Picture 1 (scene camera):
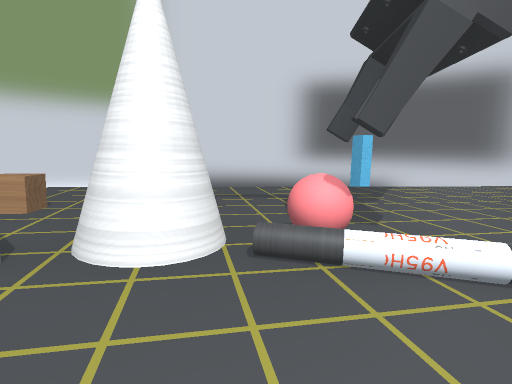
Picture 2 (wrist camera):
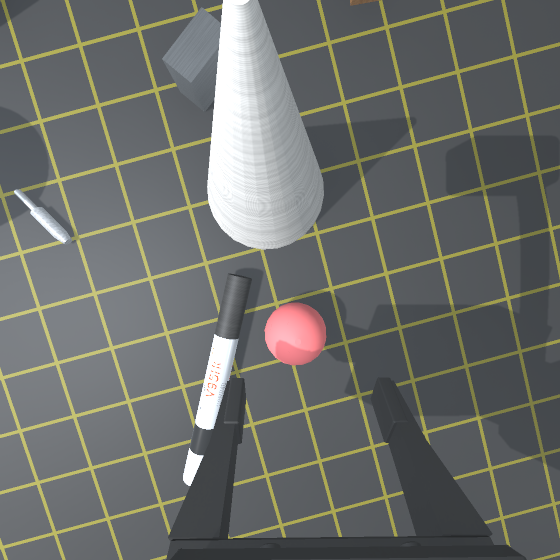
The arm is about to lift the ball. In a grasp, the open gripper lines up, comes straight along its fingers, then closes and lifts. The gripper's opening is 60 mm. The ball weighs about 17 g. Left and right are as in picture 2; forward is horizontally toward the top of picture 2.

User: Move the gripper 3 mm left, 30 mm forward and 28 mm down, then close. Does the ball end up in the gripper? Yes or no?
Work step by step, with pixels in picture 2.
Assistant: Open fingertips: (244, 313) and (350, 313)
Their height above the table: 33 mm
Way in: clear.
The fingers overlap it by 9 mm from their tips.
They meet a corner or a slope.
That's too steep for friction to hold.
Answer: No

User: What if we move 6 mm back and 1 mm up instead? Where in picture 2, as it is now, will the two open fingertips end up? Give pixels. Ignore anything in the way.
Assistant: (245, 401) and (374, 401)

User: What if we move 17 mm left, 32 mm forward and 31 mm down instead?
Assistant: (221, 309) and (325, 310)
